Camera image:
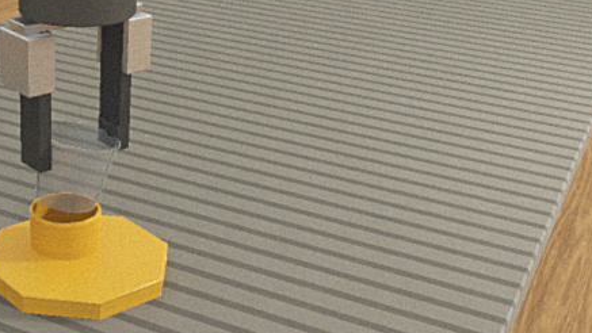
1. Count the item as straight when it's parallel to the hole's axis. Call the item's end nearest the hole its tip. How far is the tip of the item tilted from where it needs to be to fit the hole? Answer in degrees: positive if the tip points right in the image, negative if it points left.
-10.8°

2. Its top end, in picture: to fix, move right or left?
left

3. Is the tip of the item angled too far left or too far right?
Too far left

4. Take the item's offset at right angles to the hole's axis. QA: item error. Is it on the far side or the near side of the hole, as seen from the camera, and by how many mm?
Near side, 8.0 mm

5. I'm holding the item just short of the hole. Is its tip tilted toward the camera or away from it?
Toward the camera.
